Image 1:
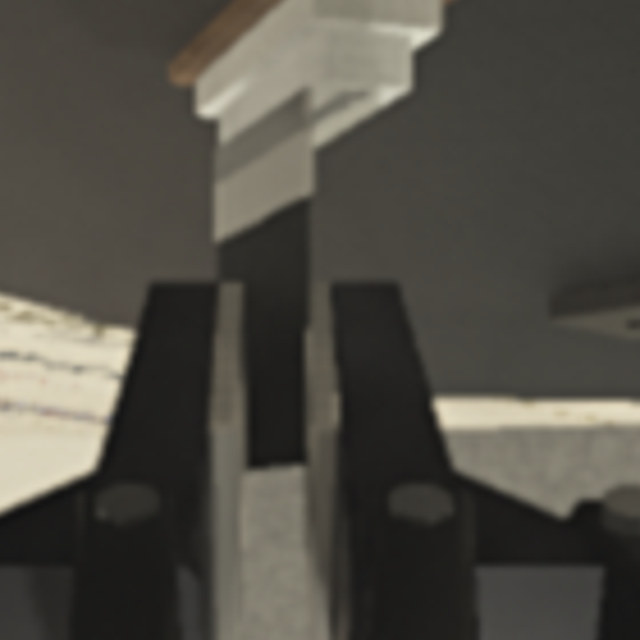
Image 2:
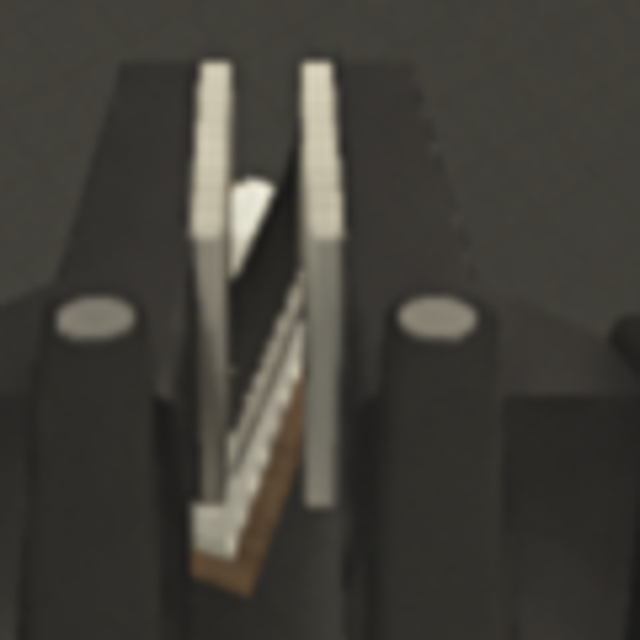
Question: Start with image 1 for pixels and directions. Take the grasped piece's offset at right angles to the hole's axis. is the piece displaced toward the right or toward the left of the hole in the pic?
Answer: toward the left
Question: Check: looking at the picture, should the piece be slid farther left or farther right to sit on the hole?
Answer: Farther right
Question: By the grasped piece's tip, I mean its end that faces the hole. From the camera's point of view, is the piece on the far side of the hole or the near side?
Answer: The near side
